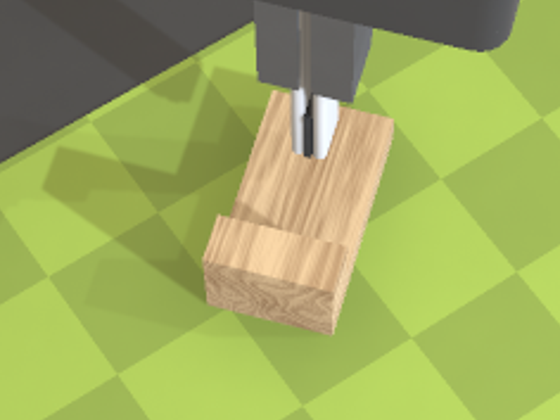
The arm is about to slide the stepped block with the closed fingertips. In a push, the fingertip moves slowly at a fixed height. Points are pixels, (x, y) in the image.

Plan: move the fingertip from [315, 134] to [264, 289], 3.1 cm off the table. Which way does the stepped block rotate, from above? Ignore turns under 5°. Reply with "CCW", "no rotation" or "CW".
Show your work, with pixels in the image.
In the image, it goes mostly down.
The center of mass is at [295, 225]. Projected to the push's height, it's at [294, 200].
The push's line passes through the center of mass.
Pushing down, through the center of mass, slides it with almost no turn.
Answer: no rotation
